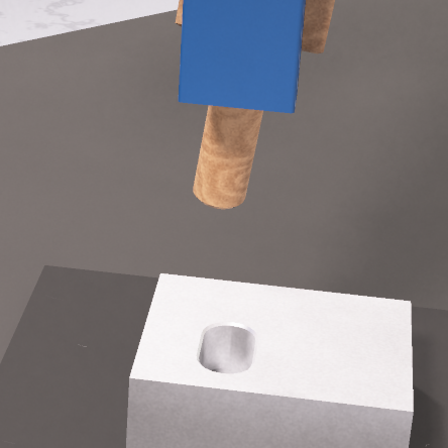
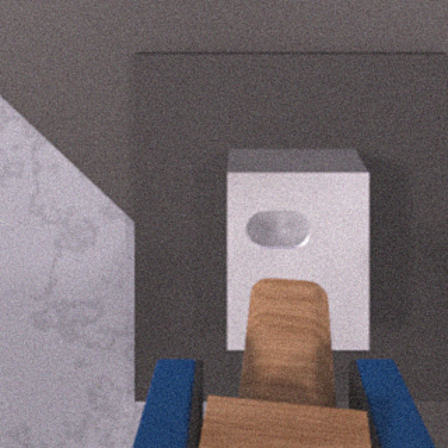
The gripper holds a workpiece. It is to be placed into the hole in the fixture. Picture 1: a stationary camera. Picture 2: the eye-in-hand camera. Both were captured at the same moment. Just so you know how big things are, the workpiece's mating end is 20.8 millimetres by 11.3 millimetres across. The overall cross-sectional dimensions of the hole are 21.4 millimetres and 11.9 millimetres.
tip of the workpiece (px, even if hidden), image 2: (289, 295)
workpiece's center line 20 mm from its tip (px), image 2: (287, 362)
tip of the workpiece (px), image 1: (220, 186)
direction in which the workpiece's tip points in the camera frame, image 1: [-0.15, 0.85, 0.51]
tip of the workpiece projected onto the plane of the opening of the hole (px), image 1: (209, 345)
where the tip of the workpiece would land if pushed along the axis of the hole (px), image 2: (277, 217)
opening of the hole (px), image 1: (227, 347)
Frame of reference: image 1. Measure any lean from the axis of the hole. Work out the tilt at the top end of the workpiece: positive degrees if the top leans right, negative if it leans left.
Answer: +6°
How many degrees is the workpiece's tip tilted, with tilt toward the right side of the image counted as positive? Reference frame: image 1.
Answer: -6°
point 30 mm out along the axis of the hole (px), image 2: (286, 287)
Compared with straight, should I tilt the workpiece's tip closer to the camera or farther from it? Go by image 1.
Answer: Closer to the camera.
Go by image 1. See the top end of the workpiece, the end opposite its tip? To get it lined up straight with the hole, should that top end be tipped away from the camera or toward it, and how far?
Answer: Away from the camera, 7 degrees.
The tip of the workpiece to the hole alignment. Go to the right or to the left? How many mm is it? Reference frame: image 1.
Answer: 4.2 mm right
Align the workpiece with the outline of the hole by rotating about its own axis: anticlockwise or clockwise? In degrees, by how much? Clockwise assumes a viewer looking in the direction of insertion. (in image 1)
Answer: 0°
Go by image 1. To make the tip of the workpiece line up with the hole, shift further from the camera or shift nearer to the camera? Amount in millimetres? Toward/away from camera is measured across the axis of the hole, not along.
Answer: 0.1 mm nearer
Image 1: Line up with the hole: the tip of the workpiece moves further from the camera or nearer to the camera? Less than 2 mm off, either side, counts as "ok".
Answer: ok
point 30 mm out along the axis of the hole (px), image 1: (237, 228)
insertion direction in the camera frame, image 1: [-0.05, 0.92, 0.40]
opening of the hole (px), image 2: (278, 229)
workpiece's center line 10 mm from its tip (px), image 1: (228, 146)
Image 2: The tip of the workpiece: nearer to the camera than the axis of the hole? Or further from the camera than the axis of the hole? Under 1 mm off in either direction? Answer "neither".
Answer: nearer
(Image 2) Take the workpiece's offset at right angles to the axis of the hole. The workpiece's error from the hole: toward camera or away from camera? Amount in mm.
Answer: Toward camera, 4.2 mm.
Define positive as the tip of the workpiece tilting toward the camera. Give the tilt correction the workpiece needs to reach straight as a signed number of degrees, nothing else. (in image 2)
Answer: -5
